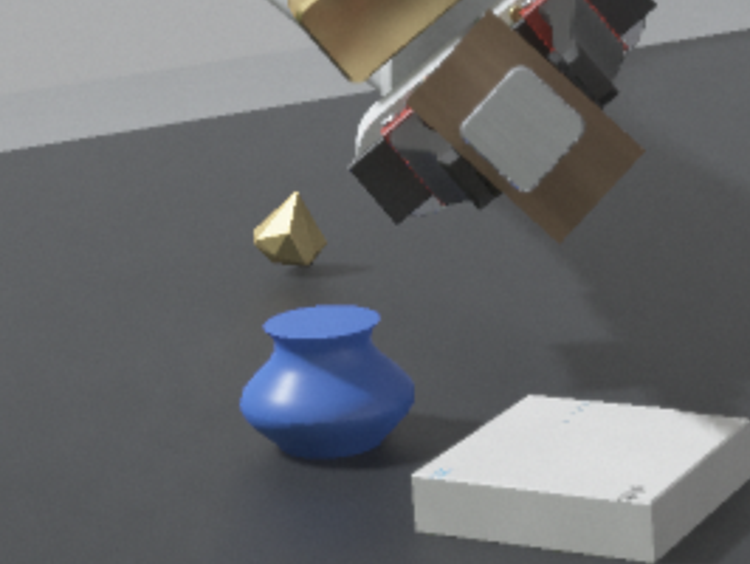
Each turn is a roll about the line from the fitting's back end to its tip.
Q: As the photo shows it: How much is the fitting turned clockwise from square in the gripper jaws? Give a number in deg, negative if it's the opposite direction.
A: -7
